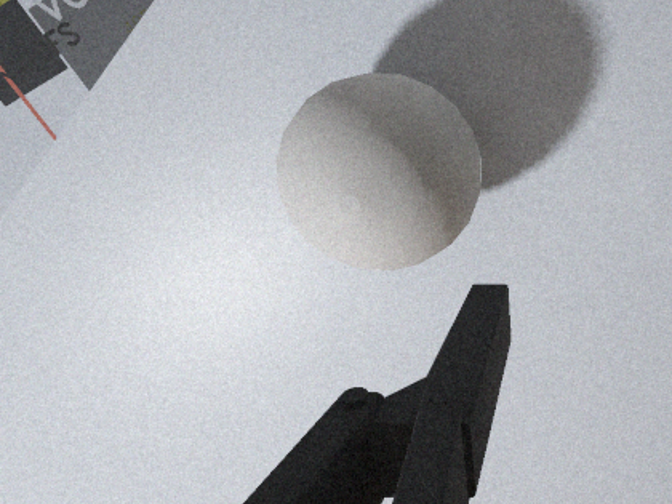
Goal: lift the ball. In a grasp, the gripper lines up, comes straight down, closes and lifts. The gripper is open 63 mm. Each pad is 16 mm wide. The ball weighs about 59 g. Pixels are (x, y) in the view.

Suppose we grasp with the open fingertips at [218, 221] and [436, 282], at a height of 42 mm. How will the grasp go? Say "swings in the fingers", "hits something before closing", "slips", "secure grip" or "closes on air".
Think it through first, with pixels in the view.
Way in: clear.
The fingers overlap it by 10 mm from their tips.
They meet a corner or a slope.
That's too steep for friction to hold.
Answer: slips
